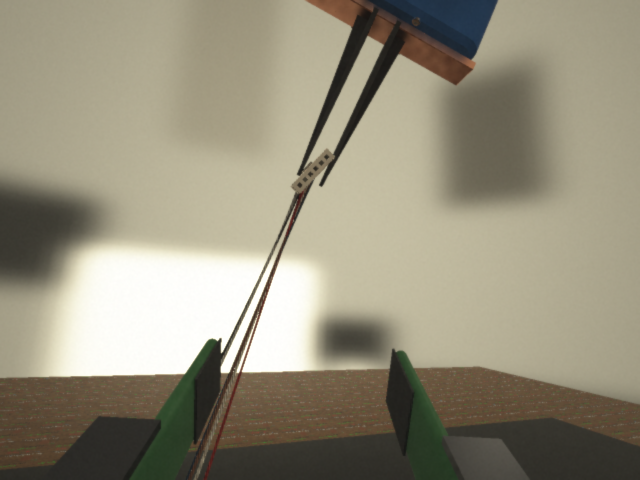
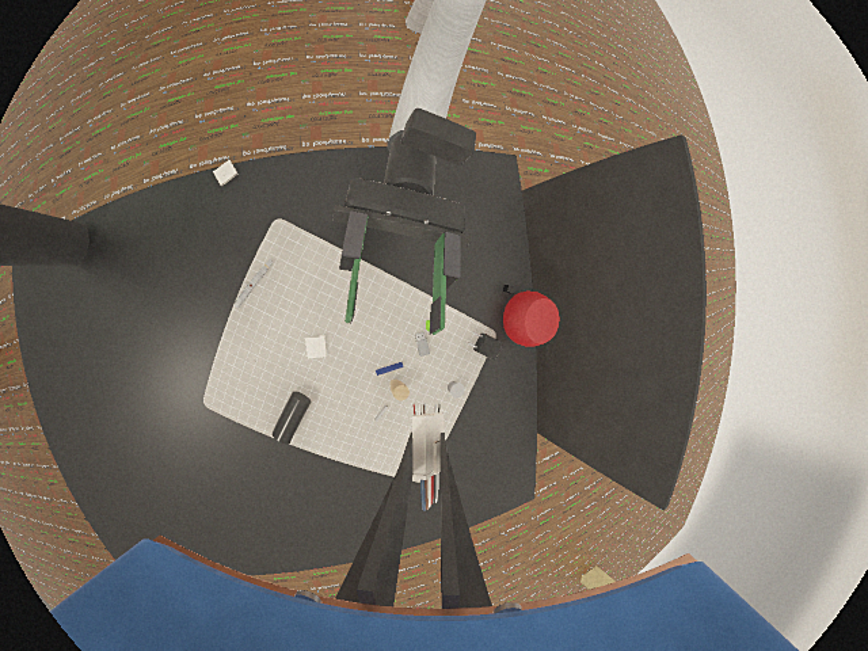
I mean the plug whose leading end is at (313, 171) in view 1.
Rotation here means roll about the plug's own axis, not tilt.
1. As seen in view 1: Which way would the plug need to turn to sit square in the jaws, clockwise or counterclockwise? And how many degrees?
counterclockwise, 18 deg
